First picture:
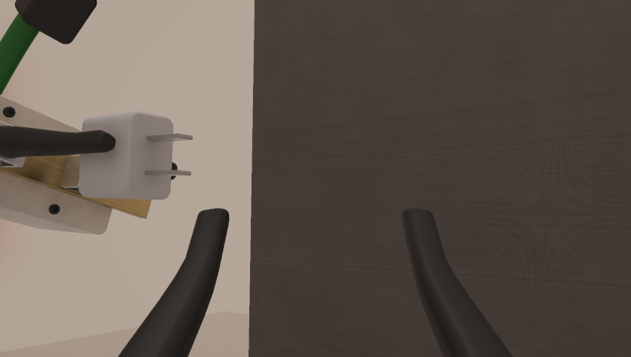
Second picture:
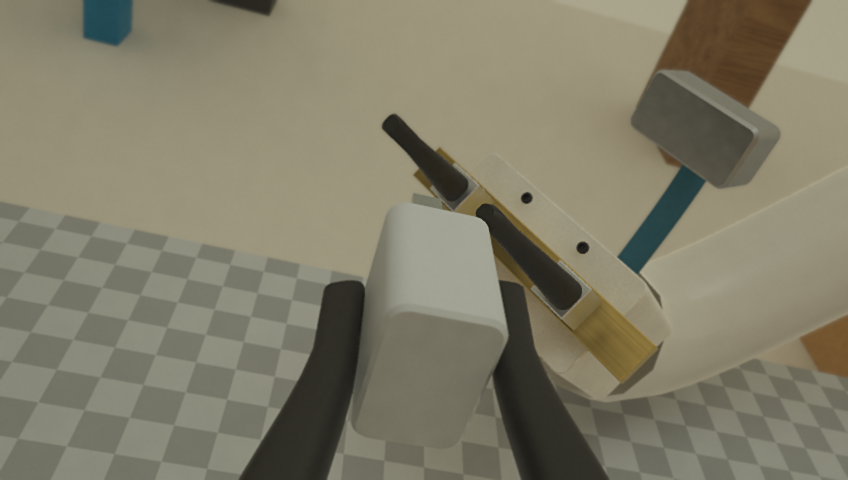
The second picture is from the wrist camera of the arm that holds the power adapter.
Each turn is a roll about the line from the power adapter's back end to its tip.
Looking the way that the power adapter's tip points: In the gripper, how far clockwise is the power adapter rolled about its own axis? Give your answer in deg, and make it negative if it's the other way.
15
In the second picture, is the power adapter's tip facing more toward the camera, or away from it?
away
